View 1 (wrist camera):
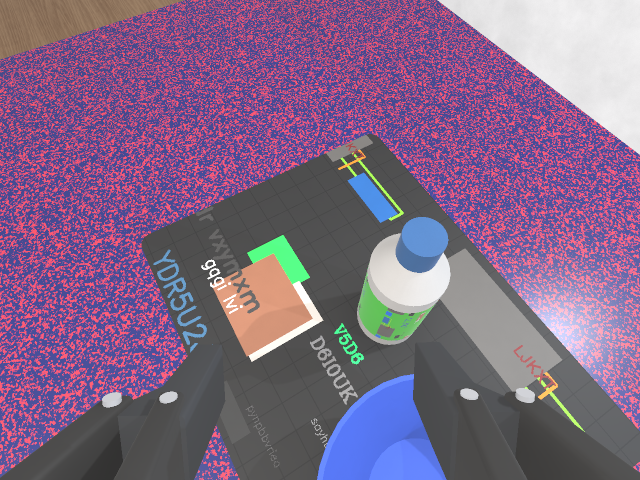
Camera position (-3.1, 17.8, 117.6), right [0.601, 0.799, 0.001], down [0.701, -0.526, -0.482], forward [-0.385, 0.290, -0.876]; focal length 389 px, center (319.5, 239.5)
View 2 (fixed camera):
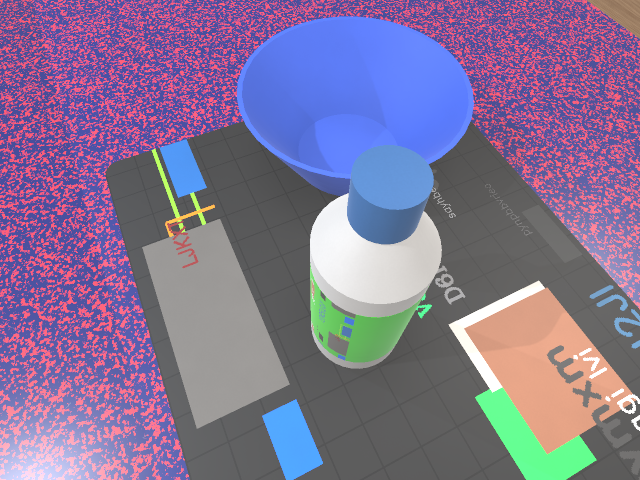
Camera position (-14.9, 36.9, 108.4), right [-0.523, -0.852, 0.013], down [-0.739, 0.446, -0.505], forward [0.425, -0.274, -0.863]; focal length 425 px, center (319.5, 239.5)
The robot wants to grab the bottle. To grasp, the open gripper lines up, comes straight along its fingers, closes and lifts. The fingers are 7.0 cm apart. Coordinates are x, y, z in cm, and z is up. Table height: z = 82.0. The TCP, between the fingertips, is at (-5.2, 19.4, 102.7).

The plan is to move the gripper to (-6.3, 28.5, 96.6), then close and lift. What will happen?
The fingers miss it, and close on air.
